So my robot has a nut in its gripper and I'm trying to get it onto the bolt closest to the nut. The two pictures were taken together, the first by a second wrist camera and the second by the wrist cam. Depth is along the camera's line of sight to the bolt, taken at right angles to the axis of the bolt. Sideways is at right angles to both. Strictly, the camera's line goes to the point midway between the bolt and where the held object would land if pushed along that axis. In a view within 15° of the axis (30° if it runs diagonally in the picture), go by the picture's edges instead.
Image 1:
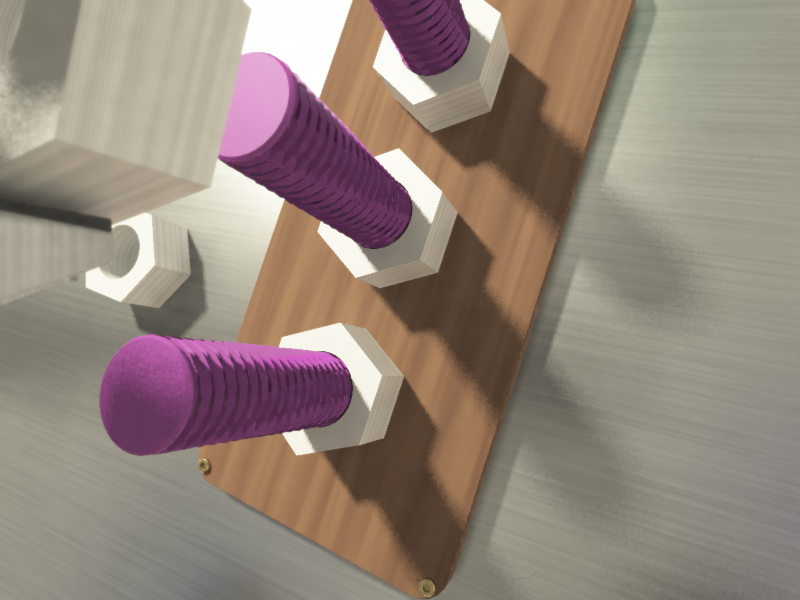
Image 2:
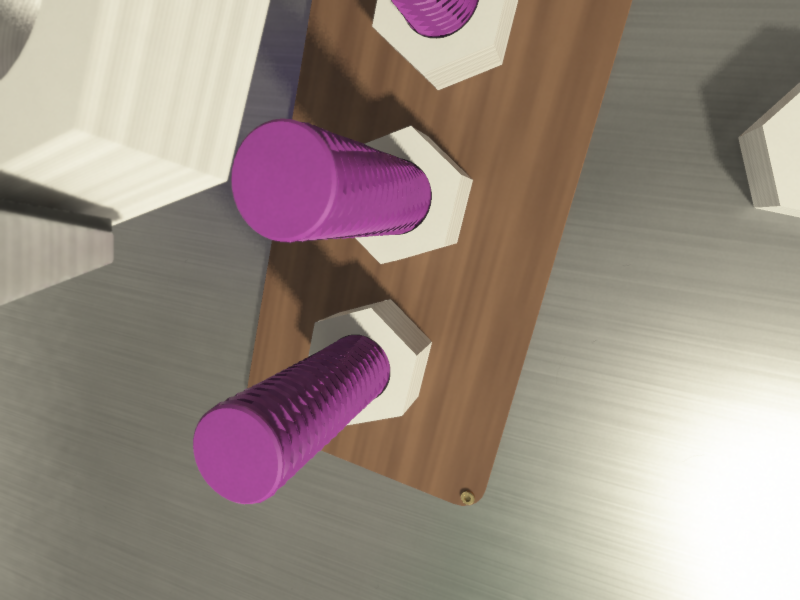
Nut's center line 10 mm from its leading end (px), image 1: (48, 43)
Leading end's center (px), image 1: (121, 79)
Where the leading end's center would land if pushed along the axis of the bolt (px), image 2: (257, 114)
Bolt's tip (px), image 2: (280, 180)
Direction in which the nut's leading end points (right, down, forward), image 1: [0.33, 0.00, 0.94]
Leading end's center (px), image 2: (134, 72)
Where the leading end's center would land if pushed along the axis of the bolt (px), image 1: (251, 163)
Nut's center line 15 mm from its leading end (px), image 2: (18, 11)
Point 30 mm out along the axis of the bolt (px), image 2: (160, 164)
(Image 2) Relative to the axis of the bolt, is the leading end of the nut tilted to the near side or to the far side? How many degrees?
Near side, 4°
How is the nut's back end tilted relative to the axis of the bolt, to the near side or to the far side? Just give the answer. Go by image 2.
Far side
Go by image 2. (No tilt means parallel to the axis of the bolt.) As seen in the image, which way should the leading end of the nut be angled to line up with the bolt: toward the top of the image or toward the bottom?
top
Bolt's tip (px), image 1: (241, 104)
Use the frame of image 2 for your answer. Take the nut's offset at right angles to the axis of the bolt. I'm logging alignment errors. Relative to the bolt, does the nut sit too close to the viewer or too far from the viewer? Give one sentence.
It sits too far from the viewer.
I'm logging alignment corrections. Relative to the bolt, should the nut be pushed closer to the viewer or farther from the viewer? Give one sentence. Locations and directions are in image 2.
It should be pushed closer to the viewer.
